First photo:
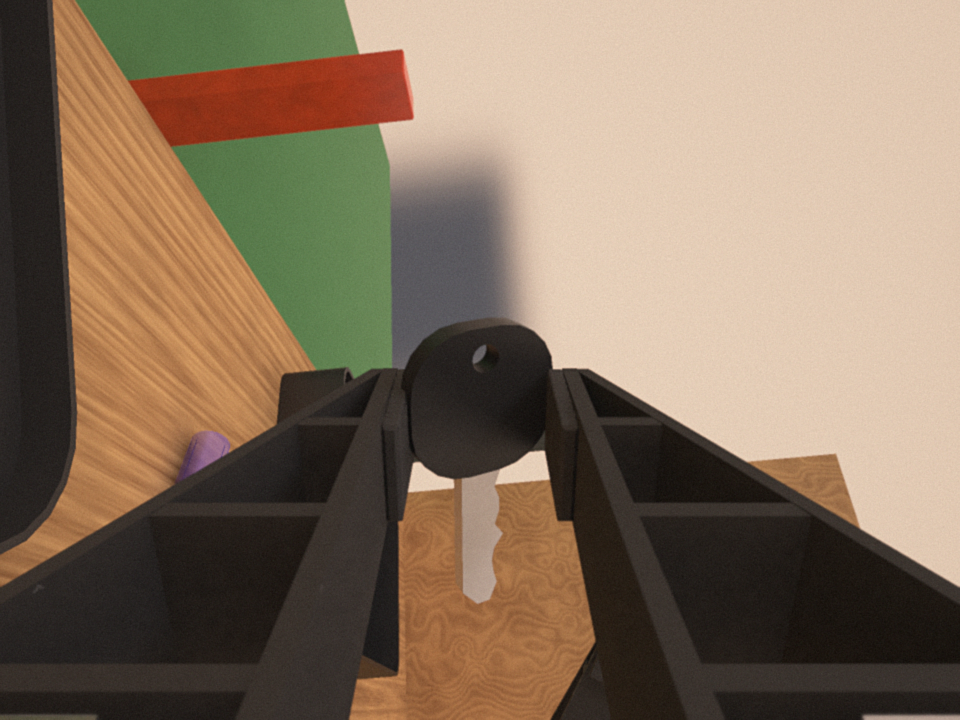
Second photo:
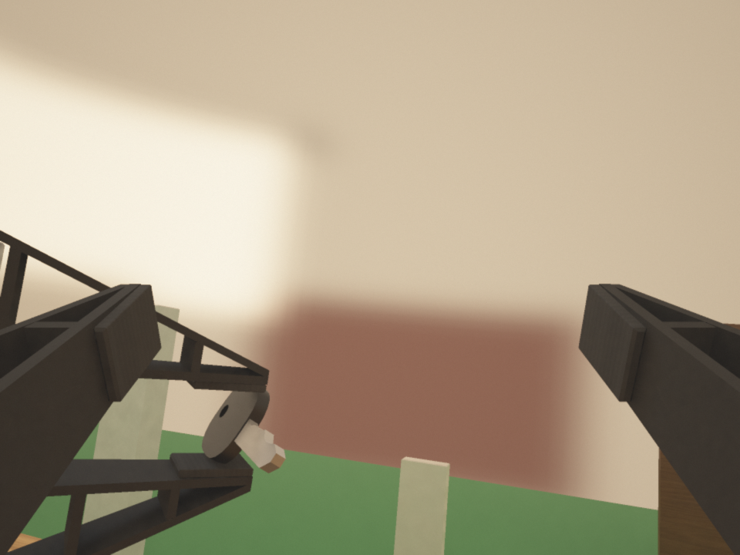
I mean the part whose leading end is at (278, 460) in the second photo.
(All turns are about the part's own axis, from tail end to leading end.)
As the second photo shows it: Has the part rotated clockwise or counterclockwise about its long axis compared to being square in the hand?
clockwise
